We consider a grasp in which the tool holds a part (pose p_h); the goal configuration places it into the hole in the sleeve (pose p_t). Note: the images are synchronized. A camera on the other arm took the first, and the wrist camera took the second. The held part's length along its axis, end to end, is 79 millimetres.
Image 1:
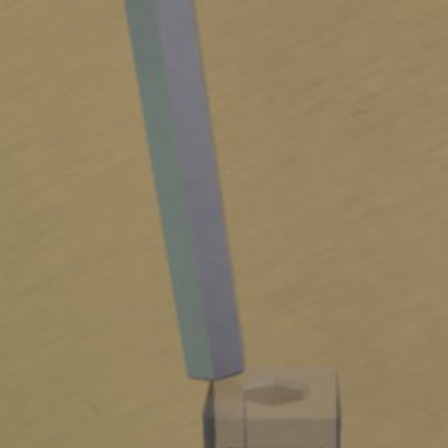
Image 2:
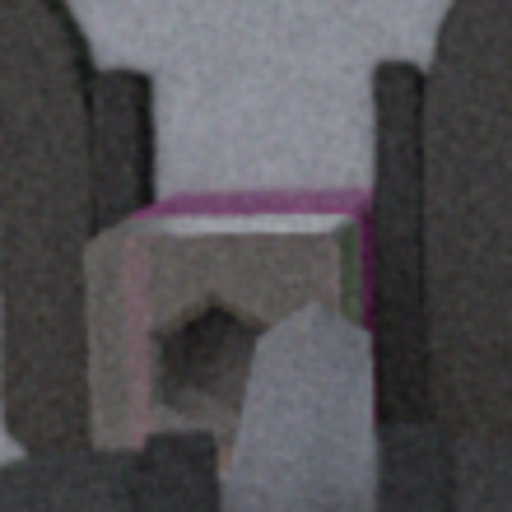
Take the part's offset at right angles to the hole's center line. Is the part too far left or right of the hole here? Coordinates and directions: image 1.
left
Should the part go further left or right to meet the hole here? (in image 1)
right
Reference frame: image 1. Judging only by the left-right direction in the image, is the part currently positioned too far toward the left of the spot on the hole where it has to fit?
Yes
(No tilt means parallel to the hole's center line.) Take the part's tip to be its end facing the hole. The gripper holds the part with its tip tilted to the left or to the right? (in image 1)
The tip is tilted to the right.
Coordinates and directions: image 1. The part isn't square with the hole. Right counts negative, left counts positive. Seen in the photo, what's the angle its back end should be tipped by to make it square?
-6°
